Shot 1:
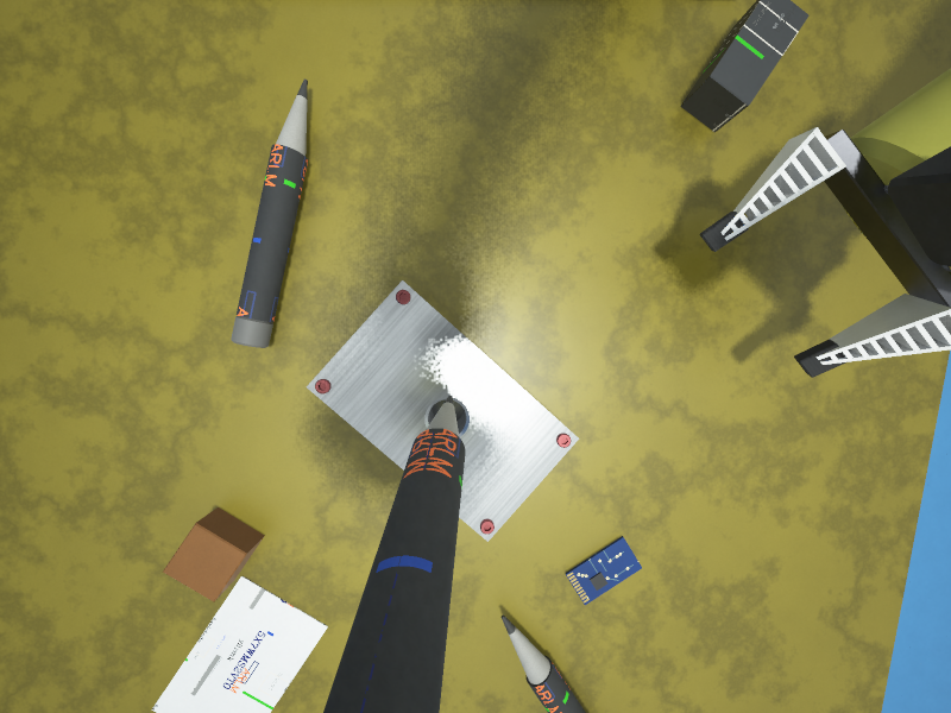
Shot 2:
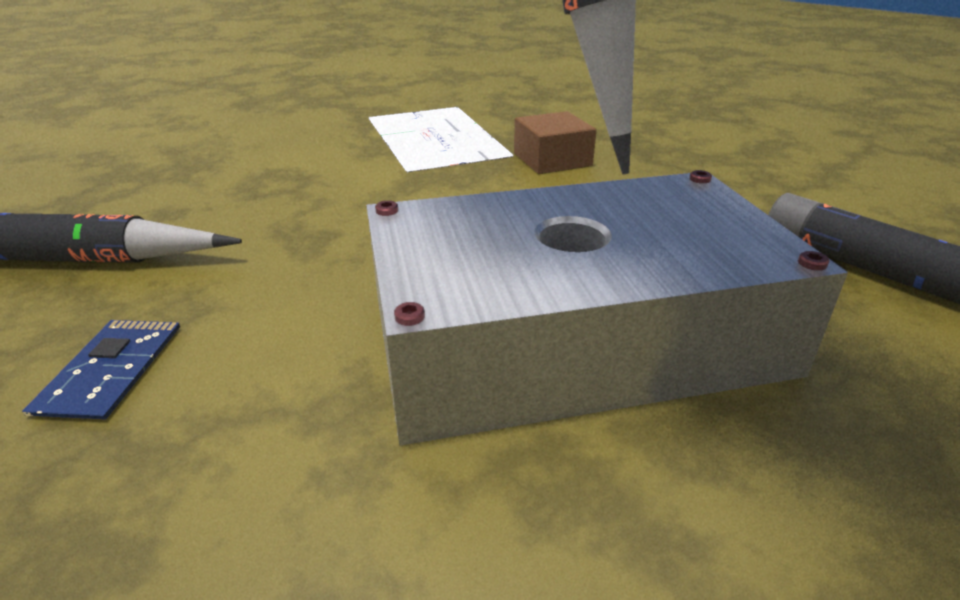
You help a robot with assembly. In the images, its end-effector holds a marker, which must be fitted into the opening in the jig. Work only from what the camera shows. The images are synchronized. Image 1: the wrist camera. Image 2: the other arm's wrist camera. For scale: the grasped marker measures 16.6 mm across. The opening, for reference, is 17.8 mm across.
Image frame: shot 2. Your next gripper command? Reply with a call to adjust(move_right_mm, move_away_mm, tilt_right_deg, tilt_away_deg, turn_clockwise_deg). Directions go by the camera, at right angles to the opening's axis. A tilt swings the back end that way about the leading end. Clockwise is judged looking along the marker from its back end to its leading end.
adjust(-11.5, 6.8, 15, -13, 0)
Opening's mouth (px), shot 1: (447, 419)
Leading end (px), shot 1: (450, 397)
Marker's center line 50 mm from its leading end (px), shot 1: (432, 478)
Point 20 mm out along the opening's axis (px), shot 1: (446, 429)
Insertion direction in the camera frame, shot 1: [-0.06, -0.04, 1.00]
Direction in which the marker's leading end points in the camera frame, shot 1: [0.03, -0.35, 0.94]
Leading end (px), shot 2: (625, 173)
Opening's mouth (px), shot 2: (572, 233)
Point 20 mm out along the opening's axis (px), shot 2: (578, 162)
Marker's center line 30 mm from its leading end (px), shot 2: (607, 39)
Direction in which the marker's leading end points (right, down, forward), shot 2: [0.21, 0.93, 0.31]
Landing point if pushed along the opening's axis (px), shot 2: (615, 249)
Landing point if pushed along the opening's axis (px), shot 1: (450, 390)
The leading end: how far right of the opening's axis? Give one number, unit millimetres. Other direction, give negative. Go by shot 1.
+1.6
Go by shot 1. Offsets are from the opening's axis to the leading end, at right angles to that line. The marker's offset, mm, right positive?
1.6 mm
